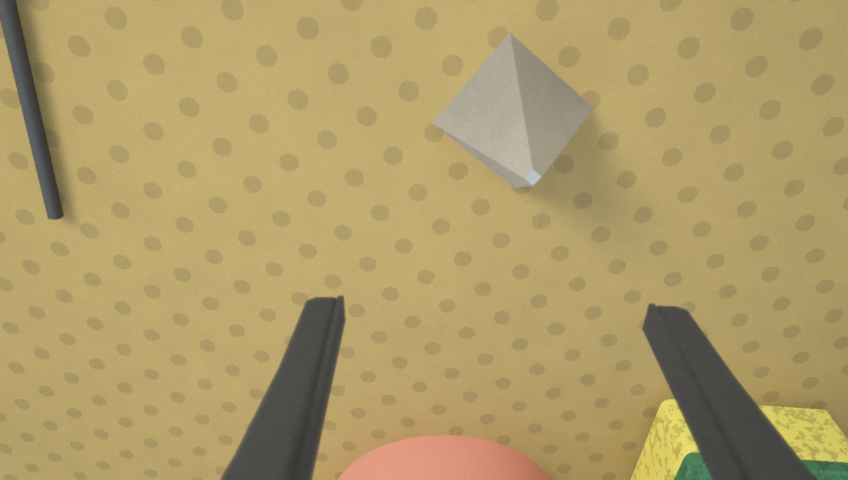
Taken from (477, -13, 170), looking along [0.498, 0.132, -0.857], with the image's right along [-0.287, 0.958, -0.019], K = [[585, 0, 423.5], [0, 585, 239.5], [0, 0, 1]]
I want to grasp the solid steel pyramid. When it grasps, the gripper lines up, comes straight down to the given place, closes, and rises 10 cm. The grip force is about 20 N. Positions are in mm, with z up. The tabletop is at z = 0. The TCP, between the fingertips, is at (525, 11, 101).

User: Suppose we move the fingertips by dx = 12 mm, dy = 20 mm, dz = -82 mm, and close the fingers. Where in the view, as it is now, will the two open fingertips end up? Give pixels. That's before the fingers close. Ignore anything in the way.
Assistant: (442, 177) and (599, 181)

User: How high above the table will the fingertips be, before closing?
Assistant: 19 mm

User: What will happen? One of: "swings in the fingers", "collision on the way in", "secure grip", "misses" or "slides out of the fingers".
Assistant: slides out of the fingers

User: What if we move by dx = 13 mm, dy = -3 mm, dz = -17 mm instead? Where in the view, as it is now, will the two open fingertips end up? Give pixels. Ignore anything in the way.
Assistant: (326, 301) and (568, 308)

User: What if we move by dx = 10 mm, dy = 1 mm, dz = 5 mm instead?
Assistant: (334, 380) and (629, 388)
